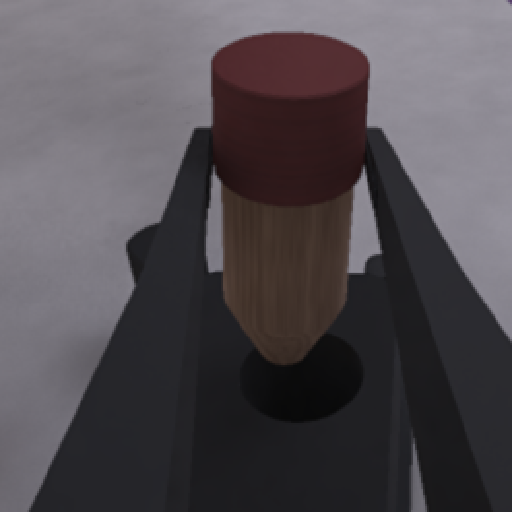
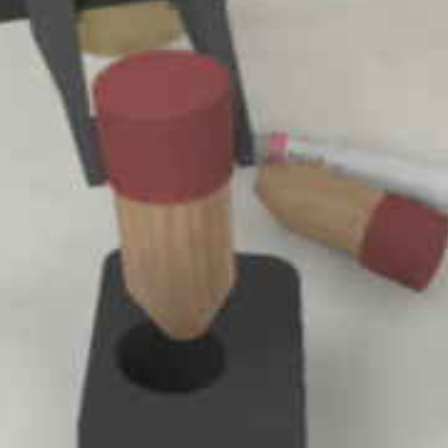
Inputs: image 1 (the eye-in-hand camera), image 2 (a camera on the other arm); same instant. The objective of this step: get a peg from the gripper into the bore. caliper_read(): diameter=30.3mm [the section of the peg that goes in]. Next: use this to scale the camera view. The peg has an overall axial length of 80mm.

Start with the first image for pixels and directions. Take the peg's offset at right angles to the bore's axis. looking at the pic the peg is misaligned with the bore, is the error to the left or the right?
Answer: to the left
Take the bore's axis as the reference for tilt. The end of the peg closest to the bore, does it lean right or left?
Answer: It leans left.
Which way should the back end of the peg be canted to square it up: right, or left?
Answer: It should be canted left.
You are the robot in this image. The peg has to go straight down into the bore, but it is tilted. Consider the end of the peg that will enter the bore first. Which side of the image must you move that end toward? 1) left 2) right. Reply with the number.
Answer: 2
